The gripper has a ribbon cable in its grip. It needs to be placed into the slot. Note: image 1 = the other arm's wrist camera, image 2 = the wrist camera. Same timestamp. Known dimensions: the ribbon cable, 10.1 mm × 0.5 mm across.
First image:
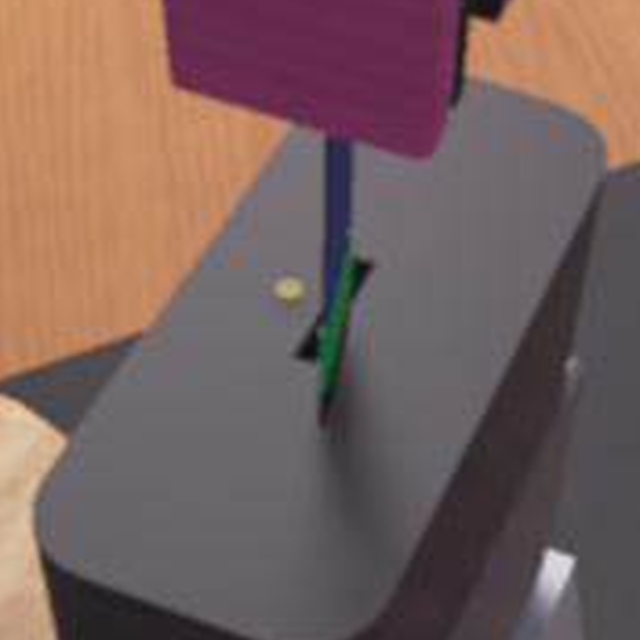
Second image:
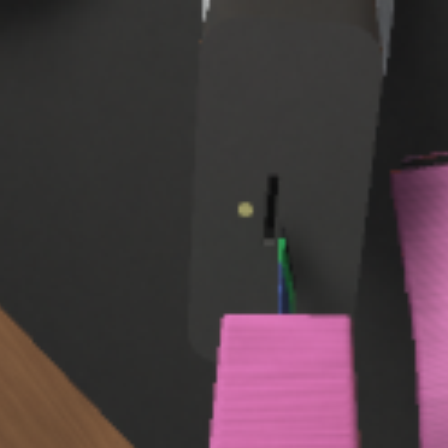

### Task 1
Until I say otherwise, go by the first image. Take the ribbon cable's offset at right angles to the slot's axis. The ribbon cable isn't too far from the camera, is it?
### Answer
No, it isn't.

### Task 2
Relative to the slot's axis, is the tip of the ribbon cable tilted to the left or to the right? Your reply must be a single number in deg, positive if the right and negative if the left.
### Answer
0

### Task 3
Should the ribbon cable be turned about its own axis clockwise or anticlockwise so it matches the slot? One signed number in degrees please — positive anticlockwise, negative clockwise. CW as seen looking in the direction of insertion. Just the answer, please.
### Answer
-13

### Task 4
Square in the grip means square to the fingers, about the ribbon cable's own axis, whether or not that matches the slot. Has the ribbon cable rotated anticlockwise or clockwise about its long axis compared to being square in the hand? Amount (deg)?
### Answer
anticlockwise, 10°
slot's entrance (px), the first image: (335, 309)
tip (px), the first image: (334, 375)
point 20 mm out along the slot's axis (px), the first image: (341, 102)
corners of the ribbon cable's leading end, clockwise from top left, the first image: (343, 324), (349, 325), (324, 429), (318, 428)
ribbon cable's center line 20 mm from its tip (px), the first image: (339, 169)
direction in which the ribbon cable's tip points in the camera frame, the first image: [-0.16, 0.60, 0.79]
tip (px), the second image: (287, 250)
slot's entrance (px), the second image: (271, 210)
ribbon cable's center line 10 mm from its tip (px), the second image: (286, 291)
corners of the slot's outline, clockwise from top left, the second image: (269, 177), (279, 178), (274, 242), (264, 241)
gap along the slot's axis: 0.5 mm
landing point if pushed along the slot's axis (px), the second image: (287, 248)
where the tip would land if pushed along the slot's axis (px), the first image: (334, 380)
